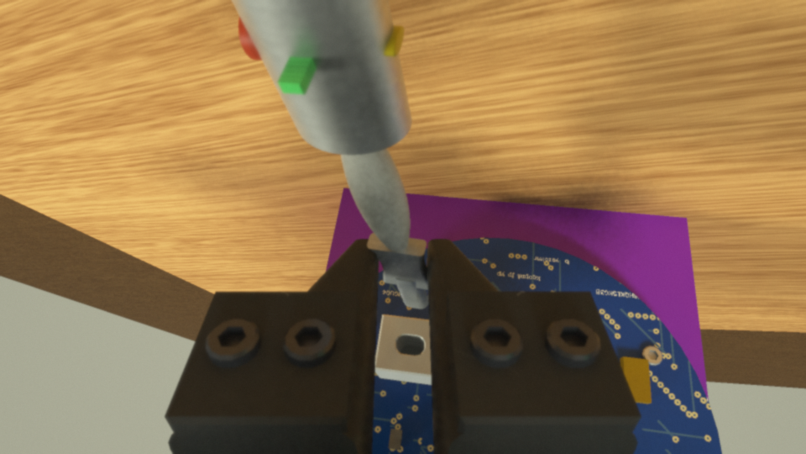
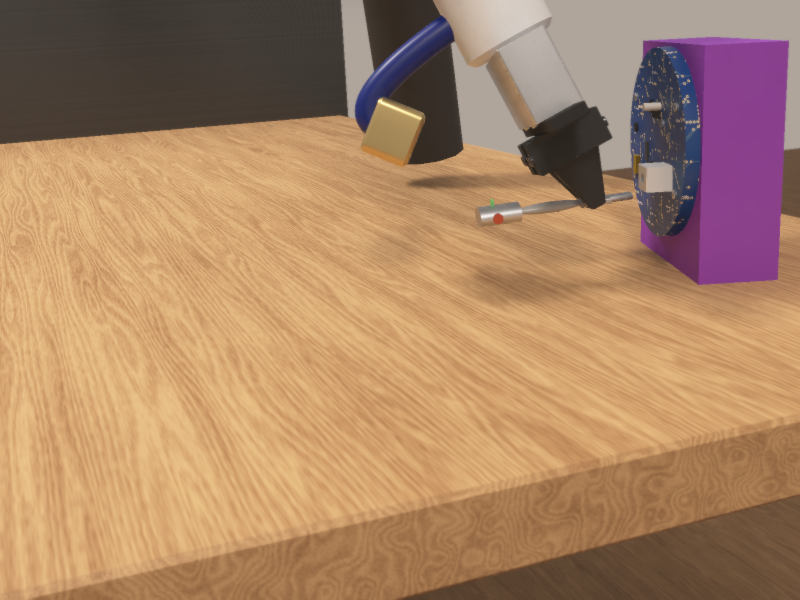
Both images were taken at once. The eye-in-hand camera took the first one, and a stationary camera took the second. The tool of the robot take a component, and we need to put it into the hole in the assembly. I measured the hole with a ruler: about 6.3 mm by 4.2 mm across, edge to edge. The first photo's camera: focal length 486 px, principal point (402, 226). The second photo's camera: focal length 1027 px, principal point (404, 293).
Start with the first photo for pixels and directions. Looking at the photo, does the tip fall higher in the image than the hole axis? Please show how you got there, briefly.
Tip at (416, 301), hole at (410, 344)
Gap along the axis ≈ 5.4 mm
Pushed straight in, it lands at (417, 307)
Its miss has a component of 36.8 px toward the top of the picture
Scale that way ≈ 4.46 px/mm
Offset = 36.8 / 4.46 = 8.3 mm
Answer: Yes
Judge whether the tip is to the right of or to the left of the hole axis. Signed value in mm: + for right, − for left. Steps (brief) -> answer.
Tip at (416, 301), hole at (410, 344)
Gap along the axis ≈ 5.4 mm
Pushed straight in, it lands at (417, 307)
Its miss has a component of 7.7 px right
Scale that way ≈ 4.49 px/mm
Offset = 7.7 / 4.49 = 1.7 mm
Answer: 1.7
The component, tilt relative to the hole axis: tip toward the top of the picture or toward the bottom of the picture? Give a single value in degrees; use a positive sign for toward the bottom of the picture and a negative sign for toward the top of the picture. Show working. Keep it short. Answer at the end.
Tip at (416, 301)
50 mm back along its center line: (366, 159)
If it were straight, that would be at (399, 183)
The difference has a component of 26.6 px toward the top of the picture
At about 6.83 px/mm, that's 26.6 / 6.83 = 3.9 mm
Its rear end leans asin(3.9 / 50) = 4° that way, so its tip points toward the bottom of the picture
Answer: 4
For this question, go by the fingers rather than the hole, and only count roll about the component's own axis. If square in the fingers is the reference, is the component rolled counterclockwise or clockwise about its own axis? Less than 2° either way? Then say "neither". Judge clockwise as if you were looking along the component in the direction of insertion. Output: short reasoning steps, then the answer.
Across its tip, its midline runs from (404, 298) to (428, 303)
Square in the fingers, that would run from (403, 301) to (429, 300)
So it's rolled about 14° clockwise
Answer: Clockwise
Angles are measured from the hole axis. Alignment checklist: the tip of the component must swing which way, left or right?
left
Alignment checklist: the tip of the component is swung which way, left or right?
right
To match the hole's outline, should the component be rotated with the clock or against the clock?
against
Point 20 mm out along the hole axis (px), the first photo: (404, 321)
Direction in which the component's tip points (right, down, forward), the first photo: [0.15, 0.49, 0.86]
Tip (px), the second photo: (630, 195)
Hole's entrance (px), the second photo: (642, 178)
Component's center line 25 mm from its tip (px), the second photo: (582, 202)
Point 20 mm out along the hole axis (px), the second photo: (601, 180)
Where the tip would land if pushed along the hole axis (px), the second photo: (641, 194)
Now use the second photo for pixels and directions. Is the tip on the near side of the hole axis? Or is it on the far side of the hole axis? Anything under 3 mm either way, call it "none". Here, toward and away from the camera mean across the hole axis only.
none
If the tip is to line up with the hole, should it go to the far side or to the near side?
Near side
